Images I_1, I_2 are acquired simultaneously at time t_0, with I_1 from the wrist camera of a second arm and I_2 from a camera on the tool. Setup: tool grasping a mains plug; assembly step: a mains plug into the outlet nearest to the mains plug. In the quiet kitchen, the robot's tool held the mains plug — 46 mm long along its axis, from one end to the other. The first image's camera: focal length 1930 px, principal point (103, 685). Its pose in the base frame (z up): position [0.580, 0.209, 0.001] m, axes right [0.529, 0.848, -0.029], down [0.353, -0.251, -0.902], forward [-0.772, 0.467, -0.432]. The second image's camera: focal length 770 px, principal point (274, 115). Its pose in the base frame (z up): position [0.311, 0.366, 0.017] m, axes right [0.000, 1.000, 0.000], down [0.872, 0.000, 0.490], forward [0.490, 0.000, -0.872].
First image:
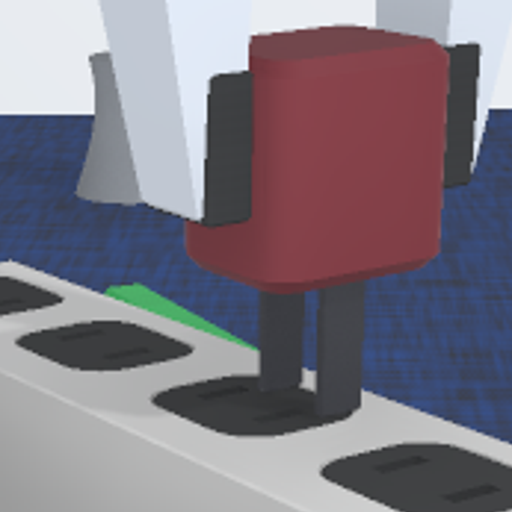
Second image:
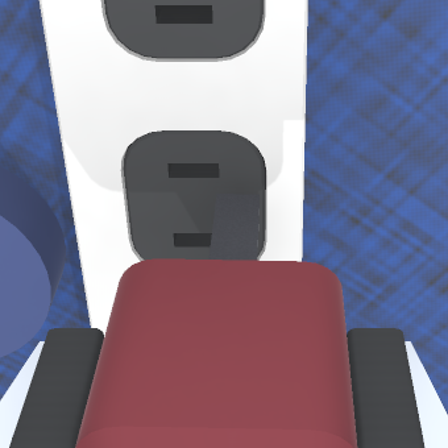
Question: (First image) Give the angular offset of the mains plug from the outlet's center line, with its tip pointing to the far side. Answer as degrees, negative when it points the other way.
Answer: +1

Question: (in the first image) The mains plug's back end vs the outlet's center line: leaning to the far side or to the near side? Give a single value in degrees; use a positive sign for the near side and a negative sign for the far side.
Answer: +1

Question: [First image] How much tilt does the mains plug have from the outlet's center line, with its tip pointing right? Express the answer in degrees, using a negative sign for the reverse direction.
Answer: 0
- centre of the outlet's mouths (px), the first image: (250, 403)
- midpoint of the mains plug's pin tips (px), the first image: (308, 400)
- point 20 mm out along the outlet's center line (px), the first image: (251, 254)
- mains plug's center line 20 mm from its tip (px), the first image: (311, 251)
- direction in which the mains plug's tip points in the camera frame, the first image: [0.03, 0.89, 0.45]
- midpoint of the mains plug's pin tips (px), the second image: (238, 230)
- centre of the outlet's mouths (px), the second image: (195, 206)
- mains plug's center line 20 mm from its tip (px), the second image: (231, 328)
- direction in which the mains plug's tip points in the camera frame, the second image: [0.01, -0.51, 0.86]
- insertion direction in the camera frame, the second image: [0.00, -0.49, 0.87]
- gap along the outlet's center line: 0.3 mm
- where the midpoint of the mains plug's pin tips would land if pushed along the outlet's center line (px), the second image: (238, 229)
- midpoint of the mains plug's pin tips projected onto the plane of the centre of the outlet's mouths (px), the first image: (308, 402)
